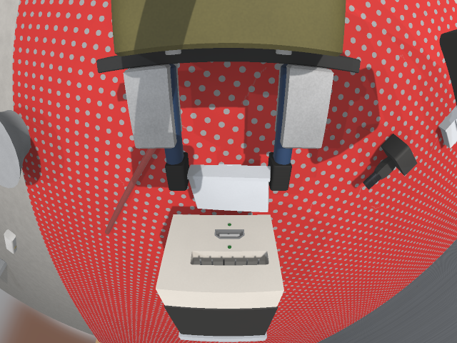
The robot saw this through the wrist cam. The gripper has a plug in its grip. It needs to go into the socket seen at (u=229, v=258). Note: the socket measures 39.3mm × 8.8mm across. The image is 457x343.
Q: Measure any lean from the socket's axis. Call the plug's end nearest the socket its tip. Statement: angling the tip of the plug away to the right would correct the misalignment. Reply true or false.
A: false
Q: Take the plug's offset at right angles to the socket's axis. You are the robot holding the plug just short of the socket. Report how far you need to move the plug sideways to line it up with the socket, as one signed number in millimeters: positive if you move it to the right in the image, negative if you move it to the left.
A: -1.3 mm
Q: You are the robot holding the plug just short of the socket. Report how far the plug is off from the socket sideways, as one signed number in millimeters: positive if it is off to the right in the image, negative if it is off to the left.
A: +1.3 mm
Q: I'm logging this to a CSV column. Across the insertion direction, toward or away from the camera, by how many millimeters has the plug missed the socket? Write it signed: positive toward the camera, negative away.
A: -25.8
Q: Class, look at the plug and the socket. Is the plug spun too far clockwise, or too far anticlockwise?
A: clockwise
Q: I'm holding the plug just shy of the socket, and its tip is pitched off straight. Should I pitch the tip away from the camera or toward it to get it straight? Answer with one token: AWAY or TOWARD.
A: TOWARD
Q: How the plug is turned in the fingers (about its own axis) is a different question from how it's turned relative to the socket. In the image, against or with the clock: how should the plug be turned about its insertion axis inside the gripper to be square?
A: against the clock
